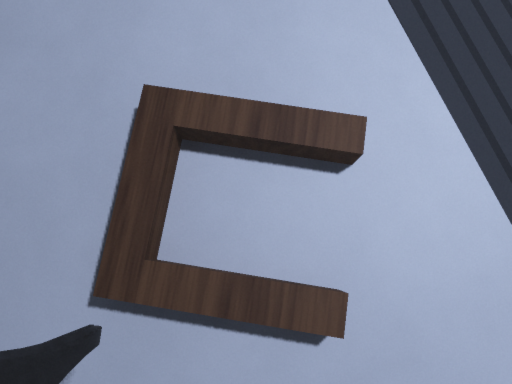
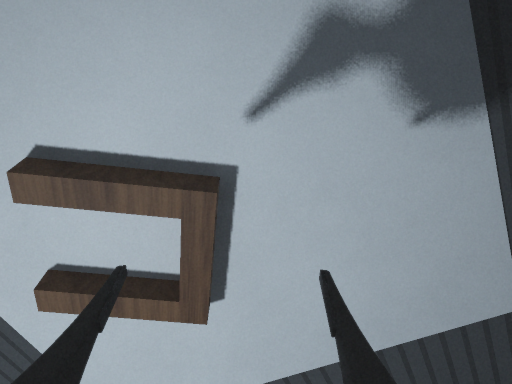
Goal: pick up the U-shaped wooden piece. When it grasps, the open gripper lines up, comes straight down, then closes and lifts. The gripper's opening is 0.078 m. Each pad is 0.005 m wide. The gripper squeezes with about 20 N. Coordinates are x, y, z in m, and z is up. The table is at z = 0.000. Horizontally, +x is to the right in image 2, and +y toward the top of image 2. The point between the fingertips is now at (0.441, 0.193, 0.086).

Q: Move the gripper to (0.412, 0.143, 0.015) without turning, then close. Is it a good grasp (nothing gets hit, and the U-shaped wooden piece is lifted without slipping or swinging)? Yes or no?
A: Yes

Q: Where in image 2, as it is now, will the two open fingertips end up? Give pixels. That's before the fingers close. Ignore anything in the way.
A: (127, 255) and (250, 258)
